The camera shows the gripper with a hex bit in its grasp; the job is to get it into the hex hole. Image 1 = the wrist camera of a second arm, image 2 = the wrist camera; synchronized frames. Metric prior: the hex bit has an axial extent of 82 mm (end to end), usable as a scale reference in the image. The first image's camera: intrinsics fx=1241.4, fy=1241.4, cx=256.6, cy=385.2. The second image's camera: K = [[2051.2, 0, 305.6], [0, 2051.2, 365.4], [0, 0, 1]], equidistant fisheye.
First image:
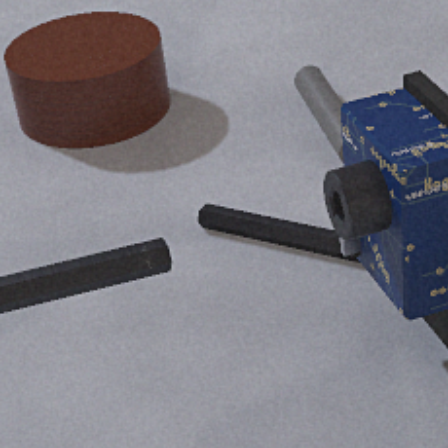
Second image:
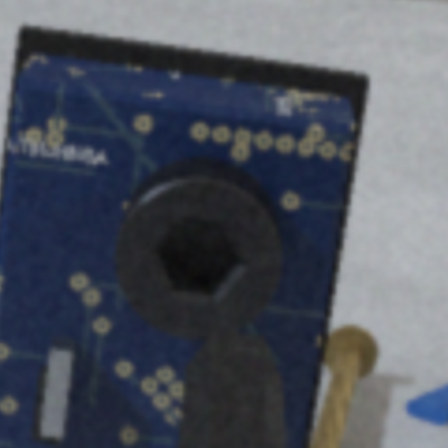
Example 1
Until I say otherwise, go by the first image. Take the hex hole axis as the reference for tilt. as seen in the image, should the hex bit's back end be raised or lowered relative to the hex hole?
it should be lowered.
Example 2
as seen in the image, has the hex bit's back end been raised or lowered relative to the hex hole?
it's been raised.
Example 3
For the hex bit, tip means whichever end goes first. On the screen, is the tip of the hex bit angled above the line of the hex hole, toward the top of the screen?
No
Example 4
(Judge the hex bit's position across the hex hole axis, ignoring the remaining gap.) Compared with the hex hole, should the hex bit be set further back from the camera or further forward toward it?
Further back
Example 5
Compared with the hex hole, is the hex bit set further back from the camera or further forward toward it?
Further forward
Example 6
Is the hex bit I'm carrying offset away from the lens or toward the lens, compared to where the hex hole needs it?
It's offset toward the lens.
